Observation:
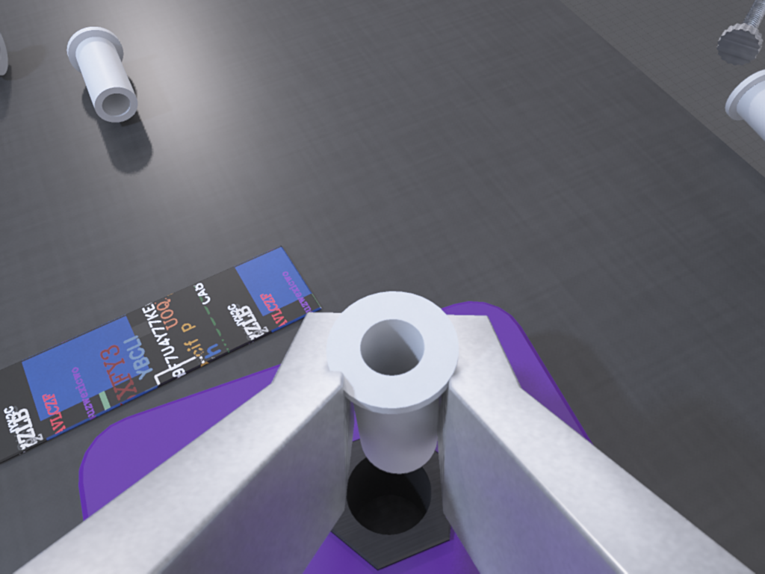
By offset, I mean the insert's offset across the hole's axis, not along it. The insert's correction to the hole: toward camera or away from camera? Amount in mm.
Toward camera, 5 mm.
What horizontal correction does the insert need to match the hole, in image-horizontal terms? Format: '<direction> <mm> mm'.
left 2 mm
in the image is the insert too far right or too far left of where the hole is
too far right
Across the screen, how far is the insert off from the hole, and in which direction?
2 mm to the right
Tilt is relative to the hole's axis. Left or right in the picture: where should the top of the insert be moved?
Right
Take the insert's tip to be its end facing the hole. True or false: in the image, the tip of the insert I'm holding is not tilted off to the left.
True
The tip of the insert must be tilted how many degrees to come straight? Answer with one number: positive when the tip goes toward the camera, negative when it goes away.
+2°
